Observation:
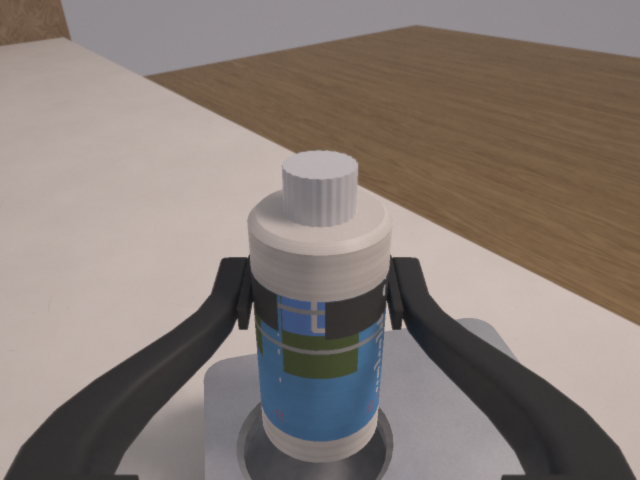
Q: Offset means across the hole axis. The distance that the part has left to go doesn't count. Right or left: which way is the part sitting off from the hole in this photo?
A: right
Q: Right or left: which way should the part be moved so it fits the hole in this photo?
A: left
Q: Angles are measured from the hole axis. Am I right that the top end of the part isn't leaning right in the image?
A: No
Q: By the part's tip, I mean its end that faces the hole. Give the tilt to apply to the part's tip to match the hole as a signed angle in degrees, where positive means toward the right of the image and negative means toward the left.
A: +3°
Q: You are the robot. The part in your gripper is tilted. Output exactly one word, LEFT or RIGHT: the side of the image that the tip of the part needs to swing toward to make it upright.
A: RIGHT
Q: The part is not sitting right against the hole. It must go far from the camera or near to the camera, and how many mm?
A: Near to the camera, by 5.2 mm.
